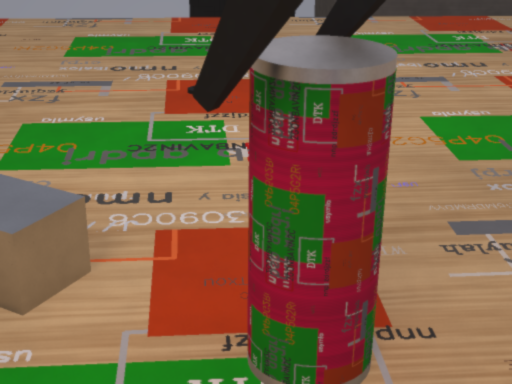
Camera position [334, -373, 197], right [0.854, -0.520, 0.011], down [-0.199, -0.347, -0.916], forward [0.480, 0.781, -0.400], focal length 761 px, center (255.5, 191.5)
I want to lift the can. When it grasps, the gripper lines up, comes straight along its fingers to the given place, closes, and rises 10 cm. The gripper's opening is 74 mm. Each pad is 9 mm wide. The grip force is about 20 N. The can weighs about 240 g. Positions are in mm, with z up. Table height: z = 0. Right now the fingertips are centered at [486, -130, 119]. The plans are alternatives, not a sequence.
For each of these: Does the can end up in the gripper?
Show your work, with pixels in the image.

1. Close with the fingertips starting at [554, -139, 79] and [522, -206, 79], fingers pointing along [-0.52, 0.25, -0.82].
Open fingertips: [405, 153] and [462, 228]
Their height above the table: 79 mm
Way in: clear.
Between the pads: nothing. They close 19 mm to the side of it.
Answer: No.

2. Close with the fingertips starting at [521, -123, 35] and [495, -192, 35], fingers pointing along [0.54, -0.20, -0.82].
Open fingertips: [318, 244] and [370, 335]
Their height above the table: 35 mm
Way in: clear.
The fingers overlap it by 74 mm from their tips.
Width at the pads: 52 mm
Once gripped, the pads press on it head-on.
Weight: about 240 g
Center of mass: [315, 218]
The pads can hold that.
Answer: Yes.

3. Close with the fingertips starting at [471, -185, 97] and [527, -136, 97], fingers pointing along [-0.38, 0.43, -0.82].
Open fingertips: [311, 190] and [353, 123]
Their height above the table: 97 mm
Way in: clear.
The fingers overlap it by 39 mm from their tips.
Width at the pads: 52 mm
Once gripped, the pads press on it about 10° from head-on.
Weight: about 240 g
Center of mass: [315, 218]
The pads can hold that.
Answer: Yes.
